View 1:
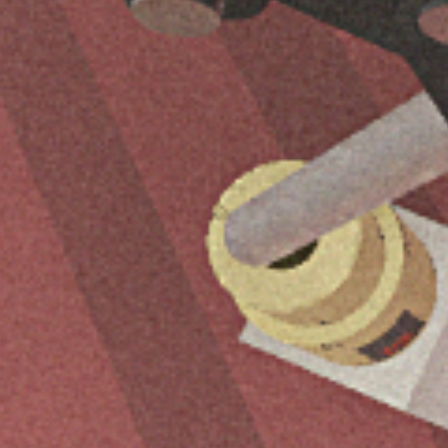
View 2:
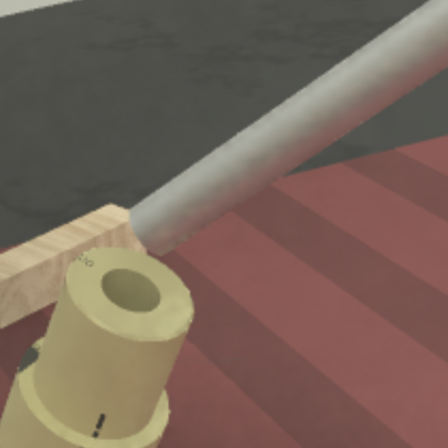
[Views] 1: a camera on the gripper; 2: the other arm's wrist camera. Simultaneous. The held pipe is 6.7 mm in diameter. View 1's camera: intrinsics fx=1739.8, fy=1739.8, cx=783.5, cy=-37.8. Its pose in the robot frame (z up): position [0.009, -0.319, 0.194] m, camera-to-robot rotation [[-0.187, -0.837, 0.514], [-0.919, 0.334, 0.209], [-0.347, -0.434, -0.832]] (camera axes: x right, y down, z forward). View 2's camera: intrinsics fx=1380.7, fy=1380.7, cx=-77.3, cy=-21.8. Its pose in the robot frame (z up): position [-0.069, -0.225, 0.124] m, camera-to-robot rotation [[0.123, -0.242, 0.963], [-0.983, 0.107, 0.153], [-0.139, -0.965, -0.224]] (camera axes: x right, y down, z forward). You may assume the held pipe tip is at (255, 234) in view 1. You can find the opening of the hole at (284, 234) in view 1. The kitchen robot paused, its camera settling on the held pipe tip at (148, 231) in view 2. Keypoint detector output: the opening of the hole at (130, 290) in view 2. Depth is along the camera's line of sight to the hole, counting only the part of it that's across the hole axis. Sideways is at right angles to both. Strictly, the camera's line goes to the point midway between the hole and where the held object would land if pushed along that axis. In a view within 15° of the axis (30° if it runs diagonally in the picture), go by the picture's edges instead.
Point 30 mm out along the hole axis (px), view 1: (217, 186)
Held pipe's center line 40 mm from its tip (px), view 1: (408, 147)
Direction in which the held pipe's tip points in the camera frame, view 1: [-0.56, 0.30, 0.77]
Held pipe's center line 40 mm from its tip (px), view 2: (422, 44)
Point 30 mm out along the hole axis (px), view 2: (202, 98)
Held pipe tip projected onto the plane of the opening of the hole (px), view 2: (124, 296)
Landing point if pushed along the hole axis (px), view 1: (278, 248)
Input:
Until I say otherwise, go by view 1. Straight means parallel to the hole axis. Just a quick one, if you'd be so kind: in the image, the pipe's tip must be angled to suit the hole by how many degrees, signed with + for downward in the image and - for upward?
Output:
-3°
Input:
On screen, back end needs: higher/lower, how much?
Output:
Lower, 3°
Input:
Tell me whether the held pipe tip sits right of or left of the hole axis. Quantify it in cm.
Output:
Left, 0.05 cm
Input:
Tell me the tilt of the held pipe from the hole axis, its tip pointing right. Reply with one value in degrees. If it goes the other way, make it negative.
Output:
-30
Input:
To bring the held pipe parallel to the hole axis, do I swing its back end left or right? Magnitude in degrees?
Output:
Left, 30°
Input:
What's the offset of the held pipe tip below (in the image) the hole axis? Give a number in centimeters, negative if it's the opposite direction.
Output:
+0.15
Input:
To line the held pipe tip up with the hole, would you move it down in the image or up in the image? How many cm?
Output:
Up, 0.15 cm
